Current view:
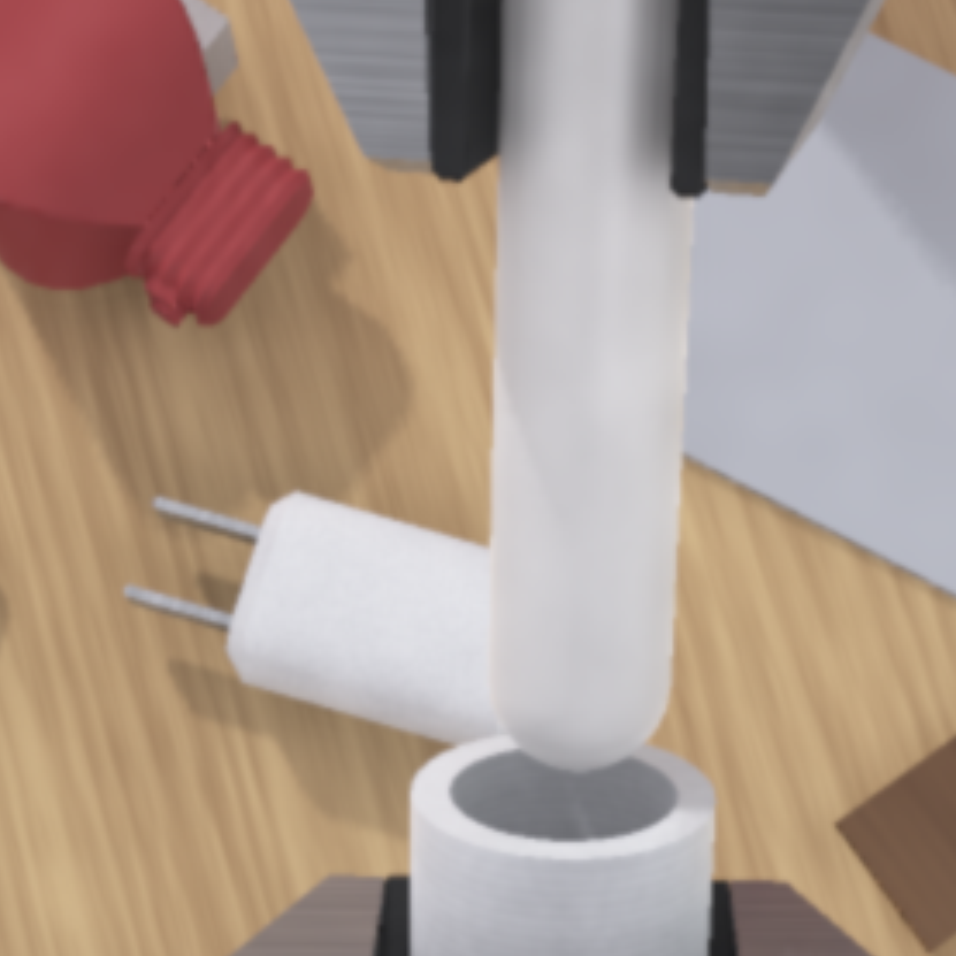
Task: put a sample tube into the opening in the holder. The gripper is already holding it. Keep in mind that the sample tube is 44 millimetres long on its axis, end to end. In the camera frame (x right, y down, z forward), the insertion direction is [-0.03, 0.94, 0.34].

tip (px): (576, 761)
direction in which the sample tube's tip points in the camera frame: [-0.03, 0.94, 0.34]
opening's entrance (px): (563, 791)

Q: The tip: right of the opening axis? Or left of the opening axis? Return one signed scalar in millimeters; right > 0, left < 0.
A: 0.6
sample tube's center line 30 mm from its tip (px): (597, 123)
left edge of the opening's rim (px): (449, 788)
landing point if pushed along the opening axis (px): (576, 771)

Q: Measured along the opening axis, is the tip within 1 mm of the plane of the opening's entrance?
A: yes
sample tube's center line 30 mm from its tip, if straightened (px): (597, 123)
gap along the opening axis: 0.5 mm

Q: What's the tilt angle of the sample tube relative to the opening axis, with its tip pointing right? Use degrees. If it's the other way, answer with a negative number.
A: 0
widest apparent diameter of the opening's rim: 229 px
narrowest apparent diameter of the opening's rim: 95 px
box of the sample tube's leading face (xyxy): [535, 744, 617, 778]

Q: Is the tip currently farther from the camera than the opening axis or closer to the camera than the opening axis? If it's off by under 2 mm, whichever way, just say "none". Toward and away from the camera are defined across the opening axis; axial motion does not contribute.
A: farther

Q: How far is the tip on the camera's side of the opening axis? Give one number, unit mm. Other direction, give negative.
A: -2.4
